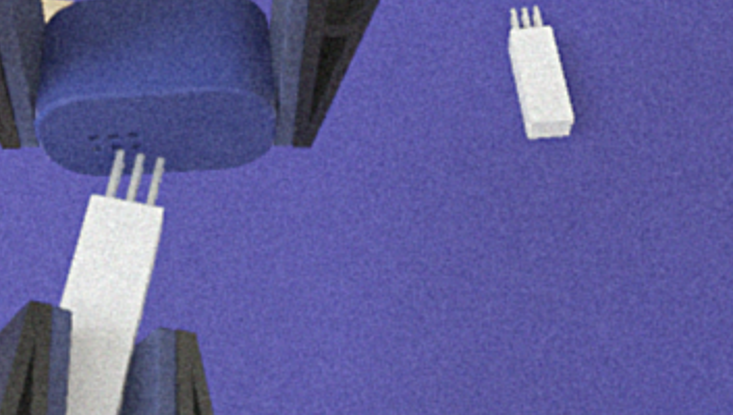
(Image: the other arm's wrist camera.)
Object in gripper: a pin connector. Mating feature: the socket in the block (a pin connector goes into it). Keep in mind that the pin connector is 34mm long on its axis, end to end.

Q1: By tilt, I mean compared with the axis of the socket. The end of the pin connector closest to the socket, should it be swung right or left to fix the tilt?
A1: It should be swung left.

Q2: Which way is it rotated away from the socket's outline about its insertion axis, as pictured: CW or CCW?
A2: CW

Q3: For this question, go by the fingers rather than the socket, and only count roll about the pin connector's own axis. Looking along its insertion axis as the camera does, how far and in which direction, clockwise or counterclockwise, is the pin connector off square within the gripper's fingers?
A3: It's 25° counterclockwise off square in the fingers.

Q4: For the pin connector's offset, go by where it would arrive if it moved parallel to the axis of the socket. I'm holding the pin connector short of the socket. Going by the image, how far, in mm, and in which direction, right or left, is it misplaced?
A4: 3.2 mm, right

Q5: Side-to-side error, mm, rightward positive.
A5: 3.2 mm
